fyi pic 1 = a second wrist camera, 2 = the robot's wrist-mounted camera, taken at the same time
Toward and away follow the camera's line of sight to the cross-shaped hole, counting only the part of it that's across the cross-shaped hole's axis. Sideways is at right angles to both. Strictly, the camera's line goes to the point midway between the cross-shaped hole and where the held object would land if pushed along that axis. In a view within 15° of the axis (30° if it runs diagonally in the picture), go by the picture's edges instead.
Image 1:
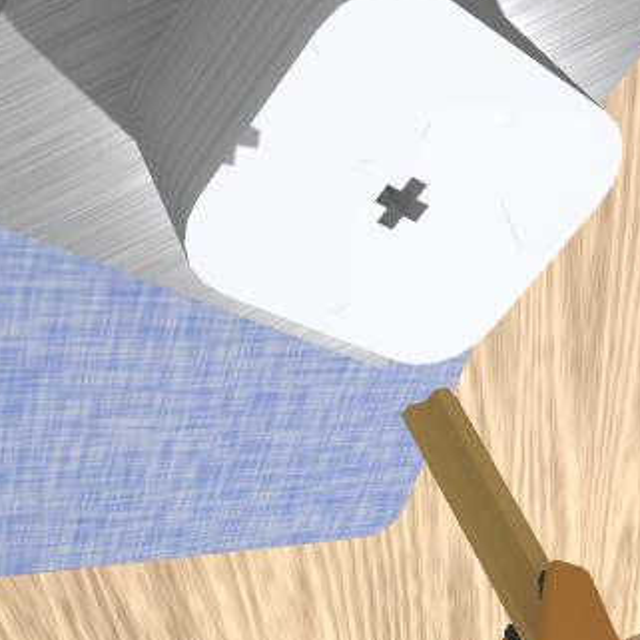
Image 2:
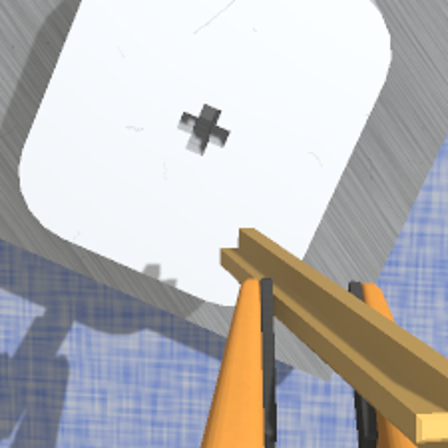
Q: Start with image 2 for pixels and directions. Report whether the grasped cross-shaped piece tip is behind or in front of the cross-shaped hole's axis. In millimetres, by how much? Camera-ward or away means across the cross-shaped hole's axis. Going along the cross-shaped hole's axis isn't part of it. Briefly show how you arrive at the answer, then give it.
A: Image 2: leading end at (245, 254), cross-shaped hole at (203, 129)
Image 1: leading end at (427, 403), cross-shaped hole at (402, 203)
Let g be the gap along the axis, d the offset away from image 2's camera, and s the offset to the right in image 2
s ≈ 9.7 mm
In image 2 it looks 15.2 mm out along the axis: 0.28 g + 0.96 d - 0.09 s = 15.2
In image 1 it looks 22.1 mm out along the axis: 0.66 g - 0.62 d + 0.42 s = 22.1
Solving: g = 33.8 mm, d = 6.9 mm
Answer: Behind, 6.9 mm
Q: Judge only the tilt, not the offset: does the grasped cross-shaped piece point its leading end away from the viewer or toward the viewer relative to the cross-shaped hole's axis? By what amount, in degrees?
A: Away, 14°
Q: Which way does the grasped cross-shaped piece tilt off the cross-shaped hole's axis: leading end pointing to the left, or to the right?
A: Left
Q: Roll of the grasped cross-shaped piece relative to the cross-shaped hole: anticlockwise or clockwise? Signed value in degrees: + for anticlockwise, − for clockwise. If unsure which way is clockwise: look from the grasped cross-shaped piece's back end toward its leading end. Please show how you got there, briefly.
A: Across its leading end, its midline runs from (245, 282) to (245, 227)
Matched to the cross-shaped hole, that would run from (235, 280) to (255, 229)
So it's rolled about 22° anticlockwise
Answer: 22
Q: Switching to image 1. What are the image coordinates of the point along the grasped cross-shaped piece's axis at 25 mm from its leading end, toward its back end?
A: (525, 581)
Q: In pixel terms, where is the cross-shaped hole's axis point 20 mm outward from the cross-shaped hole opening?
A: (460, 284)
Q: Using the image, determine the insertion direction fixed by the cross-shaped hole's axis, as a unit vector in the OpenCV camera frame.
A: [-0.38, -0.61, 0.69]
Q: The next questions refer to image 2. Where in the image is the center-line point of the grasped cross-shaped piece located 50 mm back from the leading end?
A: (373, 356)
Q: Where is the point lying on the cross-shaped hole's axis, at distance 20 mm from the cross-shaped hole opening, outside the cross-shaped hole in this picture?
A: (193, 165)
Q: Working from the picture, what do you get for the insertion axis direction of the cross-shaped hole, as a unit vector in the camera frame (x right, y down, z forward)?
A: [0.11, -0.16, 0.98]
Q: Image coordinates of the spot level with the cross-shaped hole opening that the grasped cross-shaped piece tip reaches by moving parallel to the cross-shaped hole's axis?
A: (252, 179)
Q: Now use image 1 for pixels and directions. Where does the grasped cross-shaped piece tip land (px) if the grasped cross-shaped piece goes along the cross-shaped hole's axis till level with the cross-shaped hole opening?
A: (334, 250)
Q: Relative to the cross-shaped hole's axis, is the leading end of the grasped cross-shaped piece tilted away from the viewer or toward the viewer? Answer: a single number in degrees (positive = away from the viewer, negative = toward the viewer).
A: -19
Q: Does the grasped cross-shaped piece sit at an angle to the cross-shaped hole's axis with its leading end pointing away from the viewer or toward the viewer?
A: Toward
